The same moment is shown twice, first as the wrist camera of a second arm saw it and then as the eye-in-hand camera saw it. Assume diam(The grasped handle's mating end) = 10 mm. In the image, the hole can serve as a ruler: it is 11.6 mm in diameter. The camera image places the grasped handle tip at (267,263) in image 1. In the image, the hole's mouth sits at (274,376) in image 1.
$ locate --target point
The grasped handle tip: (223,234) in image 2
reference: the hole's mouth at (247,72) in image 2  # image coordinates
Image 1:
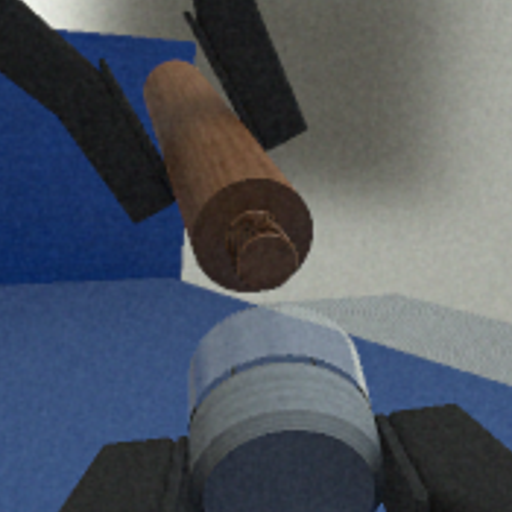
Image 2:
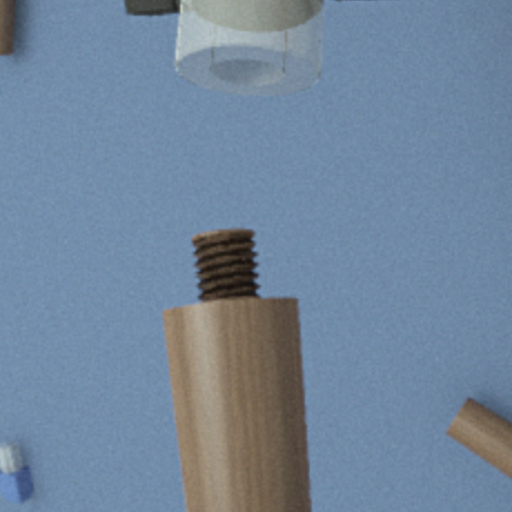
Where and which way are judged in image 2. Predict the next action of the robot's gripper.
Swing the grasped handle's tail end 10 deg to the left, pivoting on its tip. Shift the grasped handle 2 mm to the right and 2 mm further from the camera. Then guide it straight in.
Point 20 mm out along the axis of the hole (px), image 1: (264,299)
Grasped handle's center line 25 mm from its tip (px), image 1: (237,206)
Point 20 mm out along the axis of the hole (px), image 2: (238,193)
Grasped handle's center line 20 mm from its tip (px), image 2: (236,367)
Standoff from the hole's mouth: 27 mm
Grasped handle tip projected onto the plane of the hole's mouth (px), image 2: (235,67)
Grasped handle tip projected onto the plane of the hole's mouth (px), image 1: (281,361)
